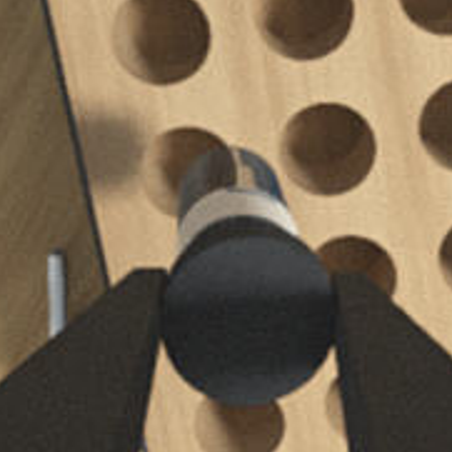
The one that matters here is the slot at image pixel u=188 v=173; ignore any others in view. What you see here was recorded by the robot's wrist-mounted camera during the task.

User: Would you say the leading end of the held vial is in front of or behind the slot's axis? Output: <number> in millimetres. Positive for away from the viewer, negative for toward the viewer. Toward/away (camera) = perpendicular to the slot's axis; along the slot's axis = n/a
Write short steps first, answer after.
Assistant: Tip at [229, 194], slot at [188, 173]
Gap along the axis ≈ 29.5 mm
Pushed straight in, it lands at [234, 146]
Its miss has a component of 34.6 px toward the viewer
Scale that way ≈ 4.75 px/mm
Offset = 34.6 / 4.75 = 7.3 mm
Final answer: -7.3

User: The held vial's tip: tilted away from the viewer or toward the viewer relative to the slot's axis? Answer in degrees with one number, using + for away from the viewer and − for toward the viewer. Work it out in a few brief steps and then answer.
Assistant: Tip at [229, 194]
30 mm back along its center line: [239, 260]
If it were straight, that would be at [222, 266]
The difference has a component of 8.6 px toward the viewer
At about 6.8 px/mm, that's 8.6 / 6.8 = 1.3 mm
Its back end leans asin(1.3 / 30) = 2° that way, so its tip points away from the viewer
Final answer: +2

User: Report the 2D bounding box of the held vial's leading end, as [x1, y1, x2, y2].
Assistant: [183, 150, 275, 238]

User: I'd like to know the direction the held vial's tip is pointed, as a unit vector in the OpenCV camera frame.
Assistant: [-0.09, -0.16, 0.98]

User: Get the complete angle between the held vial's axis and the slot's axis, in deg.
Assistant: 5 degrees
